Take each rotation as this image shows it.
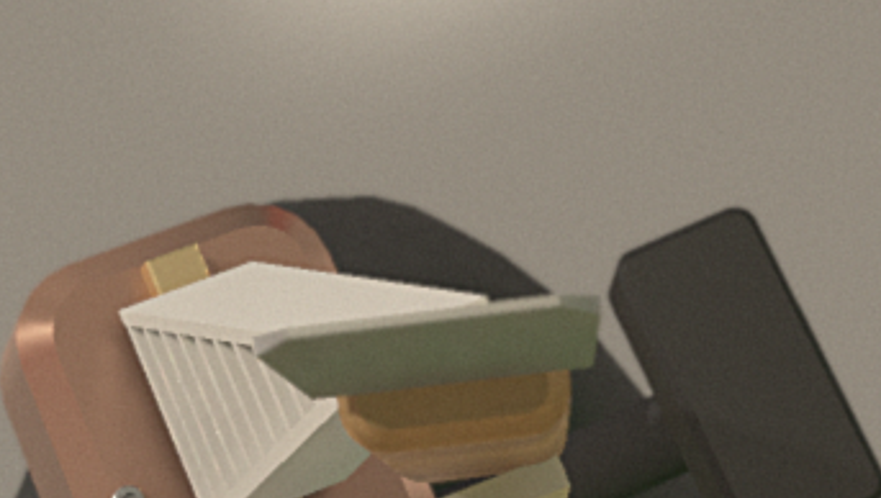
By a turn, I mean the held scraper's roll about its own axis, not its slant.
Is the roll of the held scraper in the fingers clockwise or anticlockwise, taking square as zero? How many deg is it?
16° clockwise
